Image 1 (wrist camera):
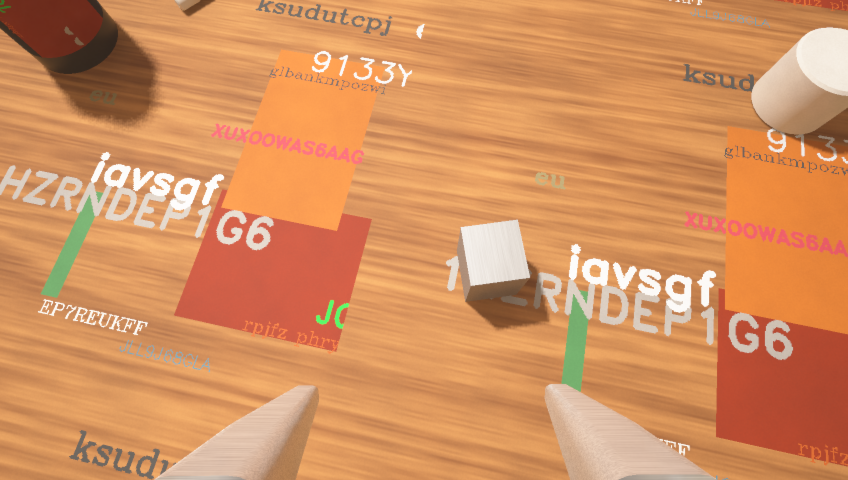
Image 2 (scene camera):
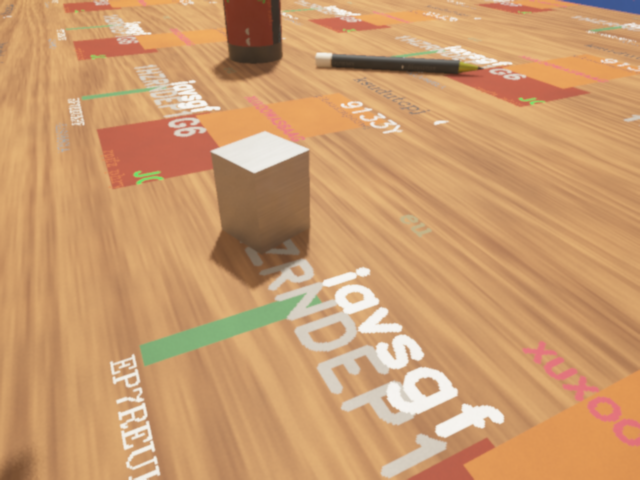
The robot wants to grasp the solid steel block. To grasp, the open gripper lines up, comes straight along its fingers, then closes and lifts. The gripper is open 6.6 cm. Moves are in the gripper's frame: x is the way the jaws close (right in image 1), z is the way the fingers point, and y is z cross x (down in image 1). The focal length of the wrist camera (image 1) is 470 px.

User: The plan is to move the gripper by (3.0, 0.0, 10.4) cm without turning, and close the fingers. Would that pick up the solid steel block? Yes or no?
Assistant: Yes

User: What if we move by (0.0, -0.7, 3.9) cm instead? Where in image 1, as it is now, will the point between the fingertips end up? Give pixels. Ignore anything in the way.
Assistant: (430, 314)

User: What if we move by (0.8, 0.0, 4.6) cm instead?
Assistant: (452, 322)
